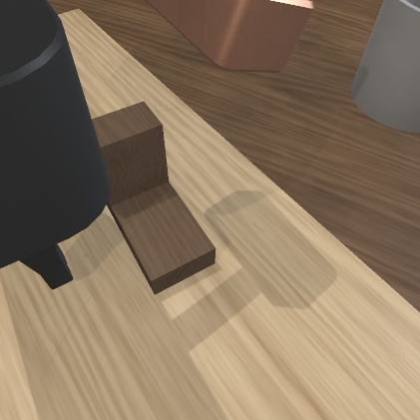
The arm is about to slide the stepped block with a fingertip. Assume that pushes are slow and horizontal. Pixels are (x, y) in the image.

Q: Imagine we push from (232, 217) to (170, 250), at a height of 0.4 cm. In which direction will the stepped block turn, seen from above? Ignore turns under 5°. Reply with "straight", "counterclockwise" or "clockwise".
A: clockwise

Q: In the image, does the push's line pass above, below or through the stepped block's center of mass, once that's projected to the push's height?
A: Below it

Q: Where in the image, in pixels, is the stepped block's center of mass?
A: (142, 193)
